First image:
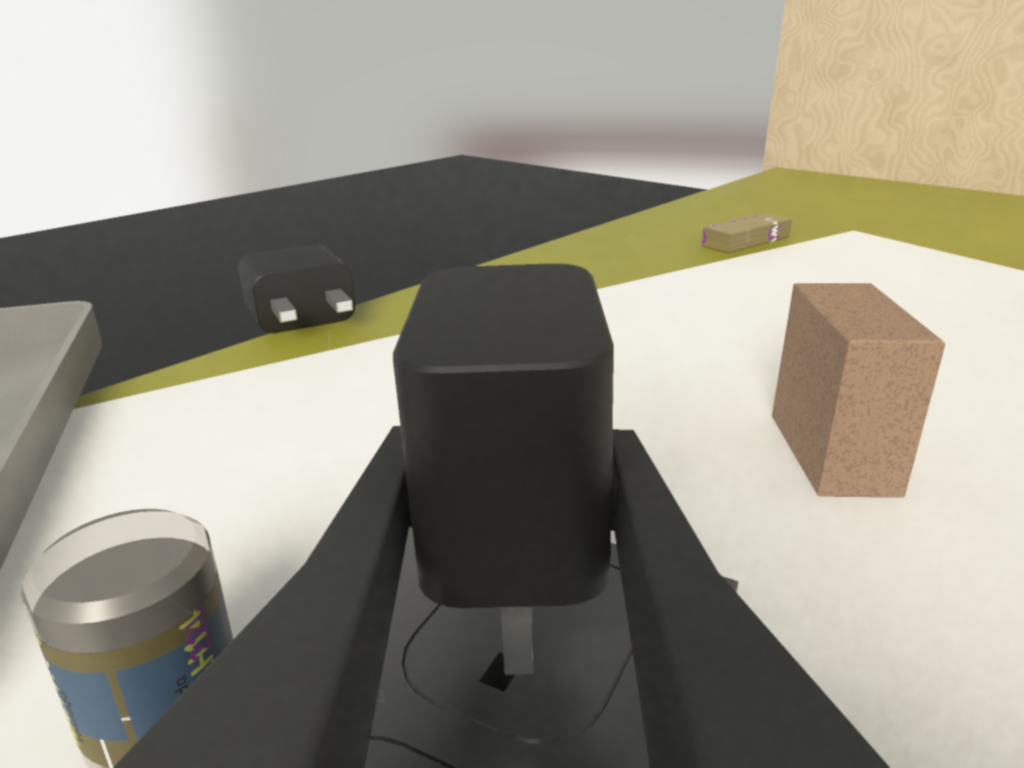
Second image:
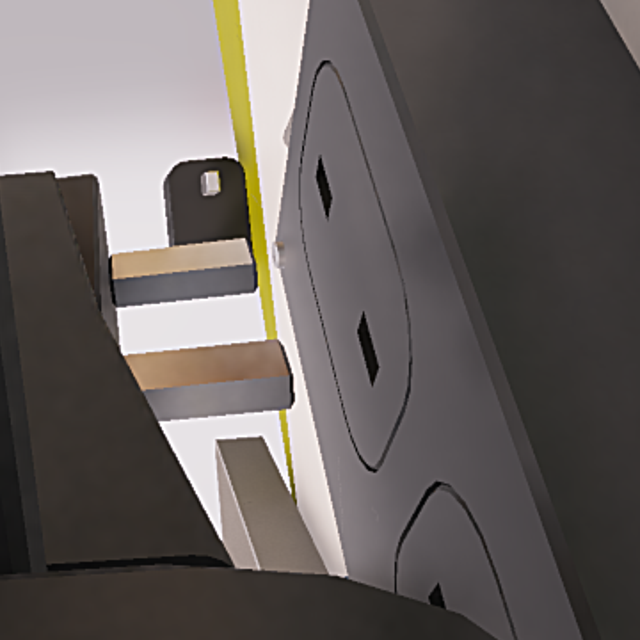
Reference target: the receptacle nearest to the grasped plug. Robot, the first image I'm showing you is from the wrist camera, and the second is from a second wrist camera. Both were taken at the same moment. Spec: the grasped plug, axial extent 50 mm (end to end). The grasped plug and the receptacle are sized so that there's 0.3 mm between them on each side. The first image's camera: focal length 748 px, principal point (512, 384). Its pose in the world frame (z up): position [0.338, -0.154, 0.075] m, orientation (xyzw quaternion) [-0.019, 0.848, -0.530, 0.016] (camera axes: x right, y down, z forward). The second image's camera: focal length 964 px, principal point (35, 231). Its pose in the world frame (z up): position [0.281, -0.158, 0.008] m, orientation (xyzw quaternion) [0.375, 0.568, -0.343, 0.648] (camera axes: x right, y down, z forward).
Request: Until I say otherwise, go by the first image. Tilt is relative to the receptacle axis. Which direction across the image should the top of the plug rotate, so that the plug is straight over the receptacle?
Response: Right

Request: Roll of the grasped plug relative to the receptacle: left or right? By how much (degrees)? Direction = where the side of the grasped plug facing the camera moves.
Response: Right, 27 deg

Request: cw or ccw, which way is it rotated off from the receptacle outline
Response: ccw

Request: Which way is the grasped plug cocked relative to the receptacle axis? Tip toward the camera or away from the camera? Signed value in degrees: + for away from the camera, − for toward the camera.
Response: -1

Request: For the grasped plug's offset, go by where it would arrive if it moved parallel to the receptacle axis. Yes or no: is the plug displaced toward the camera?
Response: Yes
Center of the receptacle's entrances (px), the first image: (532, 626)
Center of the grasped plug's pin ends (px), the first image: (519, 607)
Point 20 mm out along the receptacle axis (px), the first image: (532, 530)
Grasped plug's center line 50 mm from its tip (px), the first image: (504, 306)
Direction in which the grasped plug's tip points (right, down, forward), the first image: [0.04, 0.91, 0.42]
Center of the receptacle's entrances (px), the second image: (344, 263)
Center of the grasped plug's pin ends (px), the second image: (270, 313)
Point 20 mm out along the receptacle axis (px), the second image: (165, 279)
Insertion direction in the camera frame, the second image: [0.99, -0.10, -0.07]
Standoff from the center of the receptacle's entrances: 9.4 mm
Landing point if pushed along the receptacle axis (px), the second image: (357, 305)
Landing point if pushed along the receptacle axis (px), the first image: (519, 651)
